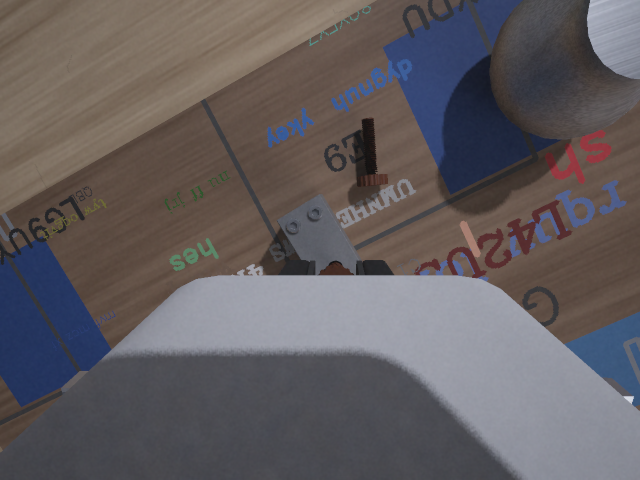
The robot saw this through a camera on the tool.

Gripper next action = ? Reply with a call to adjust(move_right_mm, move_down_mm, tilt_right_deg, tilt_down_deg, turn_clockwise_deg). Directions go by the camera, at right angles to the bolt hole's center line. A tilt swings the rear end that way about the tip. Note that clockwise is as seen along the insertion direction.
adjust(0.0, 0.0, 0, 0, 0)
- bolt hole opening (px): [335, 268]
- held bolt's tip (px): [335, 269]
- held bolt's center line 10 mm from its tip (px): [335, 274]
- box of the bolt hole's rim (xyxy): [327, 260, 343, 276]
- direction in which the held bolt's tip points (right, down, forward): [0.04, -0.14, 0.99]

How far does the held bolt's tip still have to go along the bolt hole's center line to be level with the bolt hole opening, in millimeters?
Unclear when looking along the axis: probably 0 to 6 mm. A look from the side would settle it.
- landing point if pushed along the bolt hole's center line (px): [335, 268]
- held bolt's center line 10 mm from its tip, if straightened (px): [335, 274]
